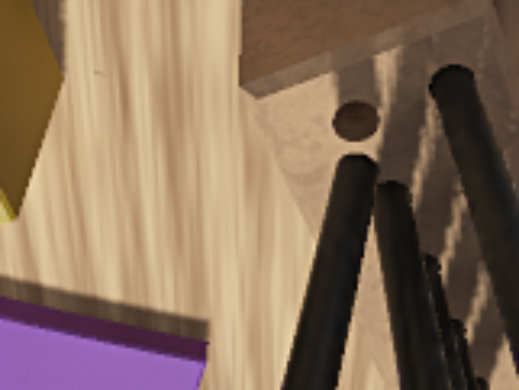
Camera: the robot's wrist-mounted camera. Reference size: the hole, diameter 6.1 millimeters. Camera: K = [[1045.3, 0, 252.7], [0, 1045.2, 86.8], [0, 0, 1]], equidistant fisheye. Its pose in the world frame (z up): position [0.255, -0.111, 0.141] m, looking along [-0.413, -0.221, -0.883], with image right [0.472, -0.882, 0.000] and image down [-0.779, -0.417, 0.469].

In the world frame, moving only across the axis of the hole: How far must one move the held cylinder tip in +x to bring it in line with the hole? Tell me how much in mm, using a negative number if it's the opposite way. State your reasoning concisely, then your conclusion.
Move right ≈ 0.8 mm, along [0.63, -0.78, 0.00]
Move away from the camera ≈ -3.1 mm, along [-0.78, -0.63, 0.00]
x: 0.8 × 0.63 + -3.1 × -0.78 = 2.9 mm
Answer: 2.9
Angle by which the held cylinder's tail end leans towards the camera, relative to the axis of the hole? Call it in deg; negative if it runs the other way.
-5
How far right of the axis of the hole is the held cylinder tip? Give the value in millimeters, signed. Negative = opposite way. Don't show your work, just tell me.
-0.8
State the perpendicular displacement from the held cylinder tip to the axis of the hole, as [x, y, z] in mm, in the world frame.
[2.9, 1.3, 0.0]
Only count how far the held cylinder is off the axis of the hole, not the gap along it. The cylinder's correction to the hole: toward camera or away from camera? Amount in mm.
Toward camera, 3.1 mm.
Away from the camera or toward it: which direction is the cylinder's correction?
Toward the camera.
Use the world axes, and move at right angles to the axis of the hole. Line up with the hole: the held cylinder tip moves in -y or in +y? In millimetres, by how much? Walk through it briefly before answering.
Move right ≈ 0.8 mm, along [0.63, -0.78, 0.00]
Move away from the camera ≈ -3.1 mm, along [-0.78, -0.63, 0.00]
y: 0.8 × -0.78 + -3.1 × -0.63 = 1.3 mm
Answer: +y, 1.3 mm
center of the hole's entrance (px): (356, 121)
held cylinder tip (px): (357, 170)
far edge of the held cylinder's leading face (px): (361, 187)
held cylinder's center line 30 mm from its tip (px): (317, 353)
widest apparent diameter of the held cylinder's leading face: 44 px
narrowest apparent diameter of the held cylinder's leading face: 34 px
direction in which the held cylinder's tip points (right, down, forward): [0.21, -0.56, 0.80]
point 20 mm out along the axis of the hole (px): (371, 211)
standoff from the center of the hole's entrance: 6.5 mm
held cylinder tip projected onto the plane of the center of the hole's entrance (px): (353, 143)
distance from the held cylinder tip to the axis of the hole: 3.2 mm
